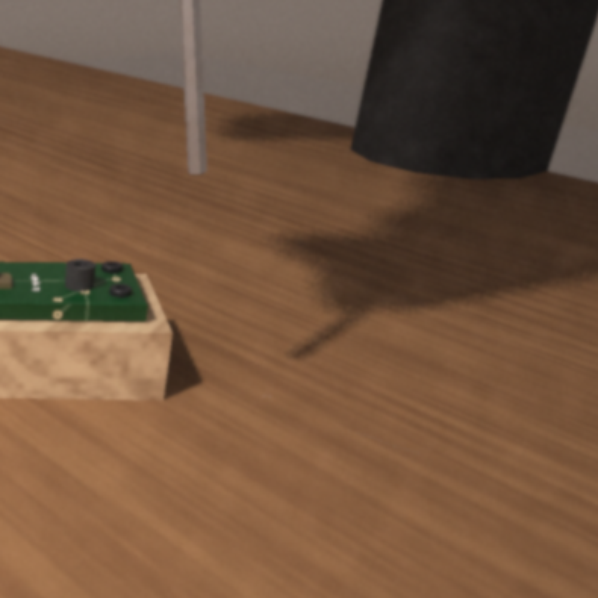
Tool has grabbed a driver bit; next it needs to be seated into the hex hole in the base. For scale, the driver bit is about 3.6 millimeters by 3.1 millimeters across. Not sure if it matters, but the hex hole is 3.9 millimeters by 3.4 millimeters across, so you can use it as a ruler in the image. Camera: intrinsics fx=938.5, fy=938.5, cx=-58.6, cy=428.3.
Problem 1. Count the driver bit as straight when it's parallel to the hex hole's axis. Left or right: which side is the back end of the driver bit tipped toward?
Left

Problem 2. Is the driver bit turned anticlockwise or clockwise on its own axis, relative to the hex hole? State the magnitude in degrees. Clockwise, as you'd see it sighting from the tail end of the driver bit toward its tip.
Hard to tell from this view: somewhere between 7.0 deg clockwise and 30.0 deg anticlockwise. A closer look or another angle would help.

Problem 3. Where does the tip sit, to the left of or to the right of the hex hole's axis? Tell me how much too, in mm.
22 mm right

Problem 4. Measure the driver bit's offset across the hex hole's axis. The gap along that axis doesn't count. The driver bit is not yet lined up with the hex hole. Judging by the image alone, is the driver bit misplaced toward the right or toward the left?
Toward the right

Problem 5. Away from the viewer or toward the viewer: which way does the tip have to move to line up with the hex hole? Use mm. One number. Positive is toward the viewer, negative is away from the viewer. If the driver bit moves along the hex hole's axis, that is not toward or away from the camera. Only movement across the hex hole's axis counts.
-18

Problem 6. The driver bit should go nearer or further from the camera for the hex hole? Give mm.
Further, 18 mm.

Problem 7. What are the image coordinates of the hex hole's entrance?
[81, 264]

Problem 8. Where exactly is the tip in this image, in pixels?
[197, 172]

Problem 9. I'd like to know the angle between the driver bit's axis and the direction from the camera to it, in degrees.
74.4

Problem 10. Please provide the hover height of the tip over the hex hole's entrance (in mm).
27

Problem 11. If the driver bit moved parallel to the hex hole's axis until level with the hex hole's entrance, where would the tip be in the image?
[179, 301]

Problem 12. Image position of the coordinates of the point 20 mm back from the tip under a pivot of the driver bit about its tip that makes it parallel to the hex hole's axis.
[212, 63]

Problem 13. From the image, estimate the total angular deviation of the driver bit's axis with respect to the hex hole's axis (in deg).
10.3
